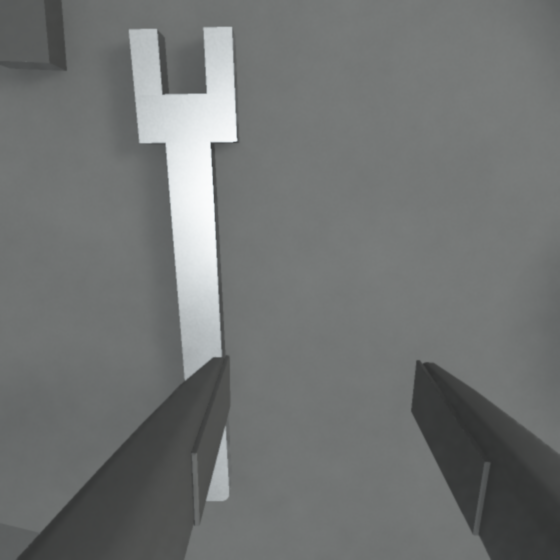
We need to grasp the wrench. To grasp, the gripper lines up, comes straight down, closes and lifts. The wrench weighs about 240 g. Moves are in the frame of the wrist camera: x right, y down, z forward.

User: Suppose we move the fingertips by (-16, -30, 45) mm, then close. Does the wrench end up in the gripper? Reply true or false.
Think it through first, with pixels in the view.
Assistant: Open fingertips: (202, 276) and (334, 279)
Their height above the table: 4 mm
Way in: a finger hits the wrench at (198, 259).
Answer: false

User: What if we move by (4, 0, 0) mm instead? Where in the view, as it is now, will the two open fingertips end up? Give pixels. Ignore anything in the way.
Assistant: (245, 381) and (429, 386)

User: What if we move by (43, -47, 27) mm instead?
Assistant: (361, 229) and (511, 232)

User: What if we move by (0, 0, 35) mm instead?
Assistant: (241, 357) and (382, 361)

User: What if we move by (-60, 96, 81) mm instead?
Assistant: (125, 541) and (233, 545)

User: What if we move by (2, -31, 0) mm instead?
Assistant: (235, 272) and (418, 276)
